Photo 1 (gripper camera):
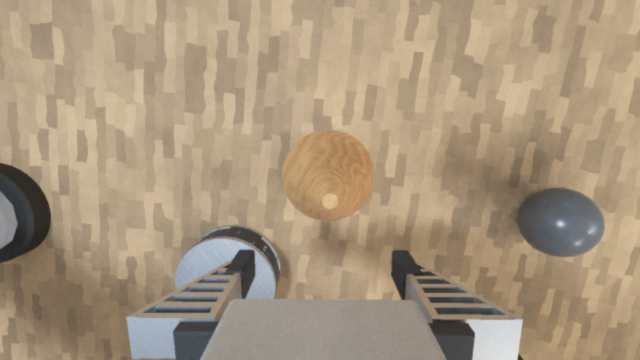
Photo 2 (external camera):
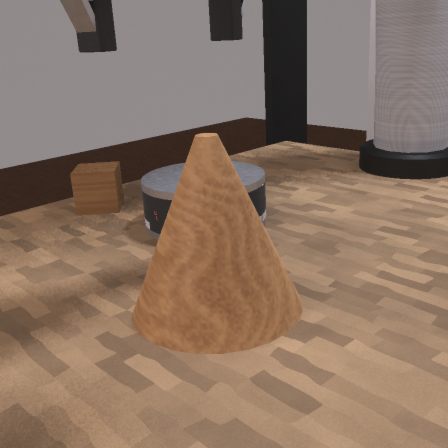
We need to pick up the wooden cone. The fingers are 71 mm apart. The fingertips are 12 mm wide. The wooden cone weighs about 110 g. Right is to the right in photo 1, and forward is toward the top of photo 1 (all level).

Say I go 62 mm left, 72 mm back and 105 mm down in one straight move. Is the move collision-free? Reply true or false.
false
